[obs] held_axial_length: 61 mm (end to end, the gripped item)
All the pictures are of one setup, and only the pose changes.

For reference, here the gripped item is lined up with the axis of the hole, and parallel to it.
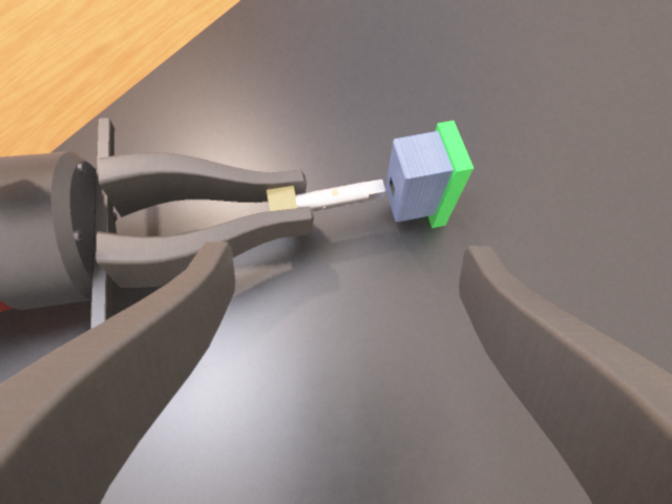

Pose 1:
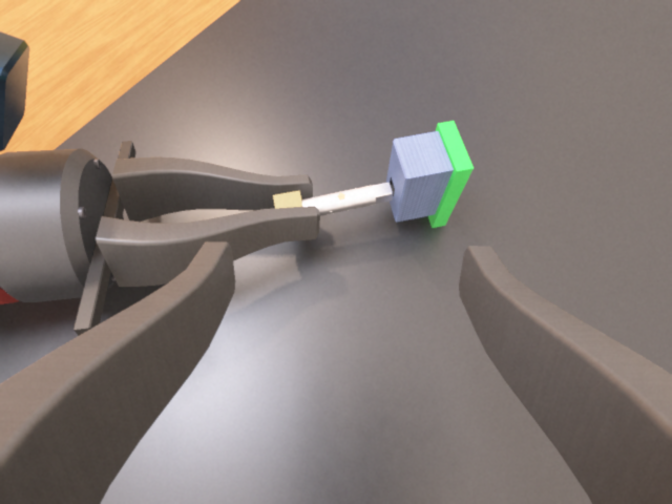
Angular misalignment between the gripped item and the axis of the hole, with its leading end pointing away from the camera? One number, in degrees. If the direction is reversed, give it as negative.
-2
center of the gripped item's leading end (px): [390, 191]
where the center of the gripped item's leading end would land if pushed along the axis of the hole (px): [393, 190]

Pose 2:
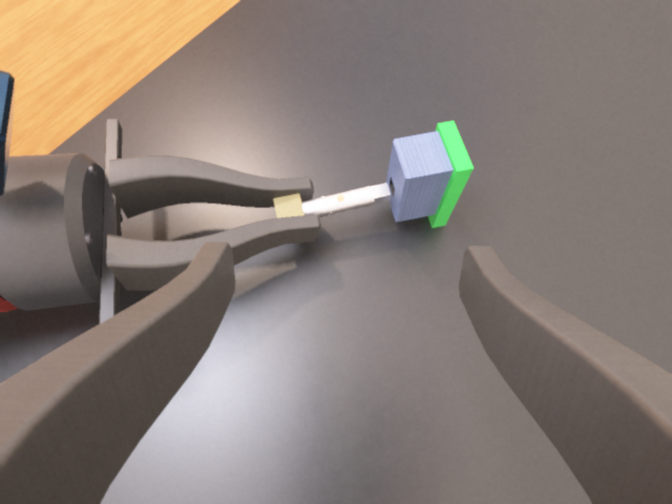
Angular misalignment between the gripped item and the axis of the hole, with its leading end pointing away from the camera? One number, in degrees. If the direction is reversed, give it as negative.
-2
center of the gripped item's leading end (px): [388, 191]
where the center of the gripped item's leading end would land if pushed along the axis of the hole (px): [392, 190]

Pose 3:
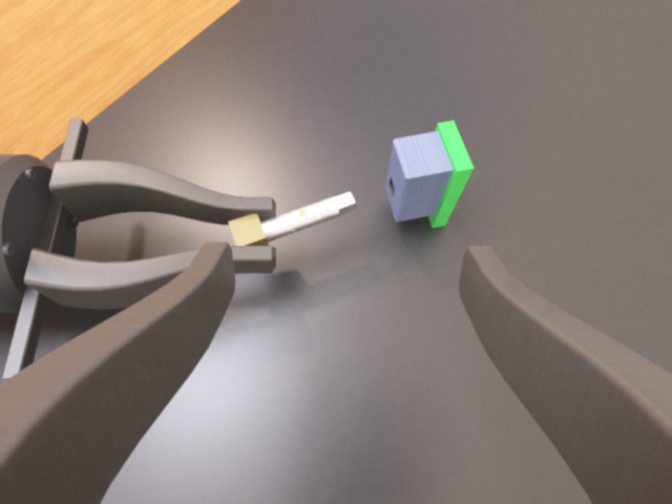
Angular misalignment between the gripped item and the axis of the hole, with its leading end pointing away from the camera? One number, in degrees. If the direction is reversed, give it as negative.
5
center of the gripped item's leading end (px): [352, 200]
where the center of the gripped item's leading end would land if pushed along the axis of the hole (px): [398, 192]

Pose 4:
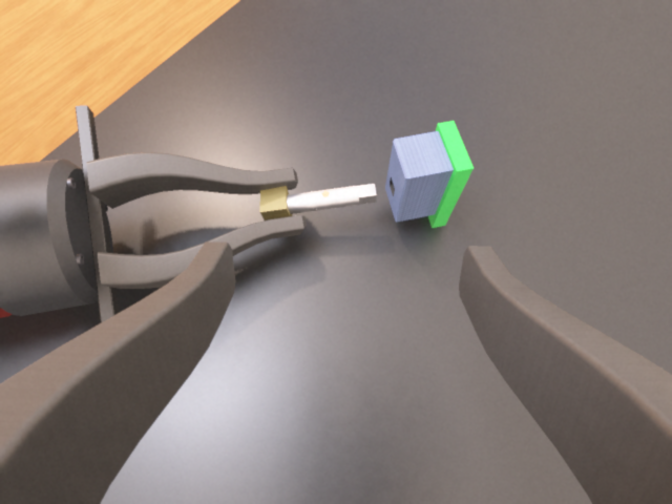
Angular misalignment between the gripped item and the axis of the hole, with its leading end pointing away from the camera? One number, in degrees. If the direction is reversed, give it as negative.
-8
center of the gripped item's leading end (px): [375, 192]
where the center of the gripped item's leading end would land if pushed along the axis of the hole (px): [392, 189]
